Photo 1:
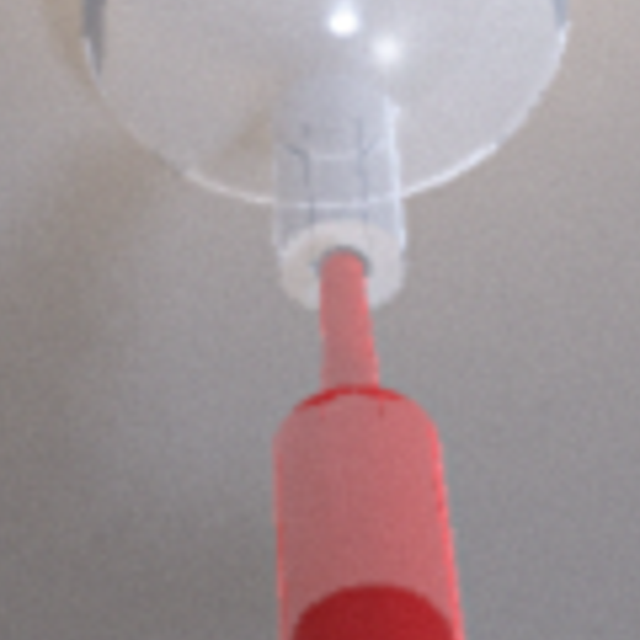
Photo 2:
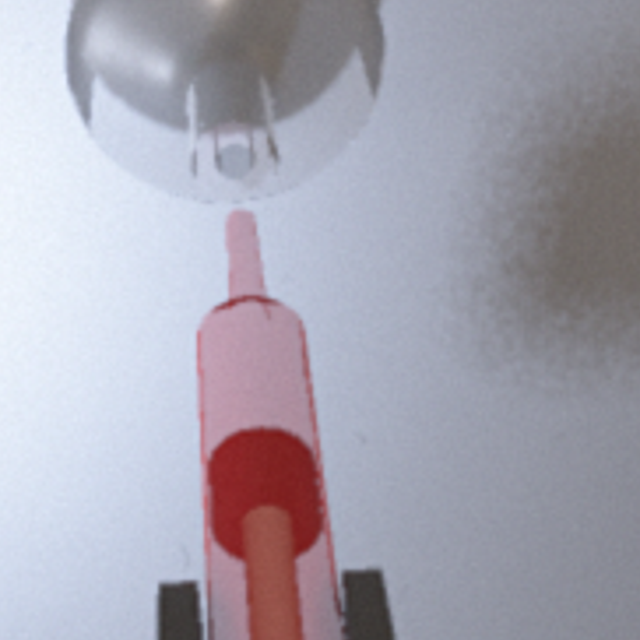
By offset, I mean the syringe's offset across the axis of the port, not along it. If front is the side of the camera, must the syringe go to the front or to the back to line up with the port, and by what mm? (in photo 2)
To the front, 4.3 mm.
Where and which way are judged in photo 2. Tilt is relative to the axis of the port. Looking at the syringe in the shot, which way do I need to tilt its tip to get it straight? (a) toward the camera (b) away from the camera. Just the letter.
b
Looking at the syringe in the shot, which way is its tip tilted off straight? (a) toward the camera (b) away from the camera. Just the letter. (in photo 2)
a
